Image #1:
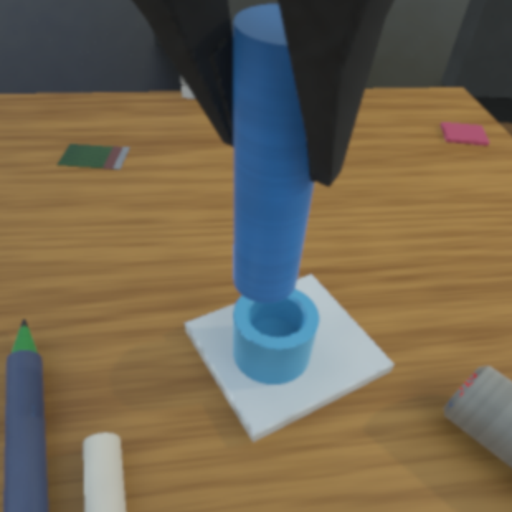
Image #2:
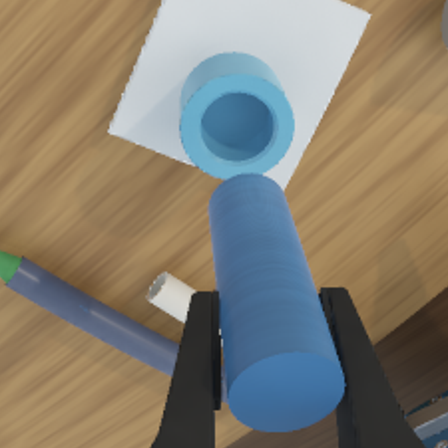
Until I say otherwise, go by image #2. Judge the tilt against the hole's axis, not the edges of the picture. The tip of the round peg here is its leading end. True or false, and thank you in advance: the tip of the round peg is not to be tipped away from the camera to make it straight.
False

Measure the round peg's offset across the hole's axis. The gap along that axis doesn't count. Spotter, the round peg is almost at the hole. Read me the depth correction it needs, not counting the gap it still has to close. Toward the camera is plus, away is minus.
+10.4 mm

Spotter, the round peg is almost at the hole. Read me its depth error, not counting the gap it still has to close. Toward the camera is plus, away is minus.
-10.4 mm
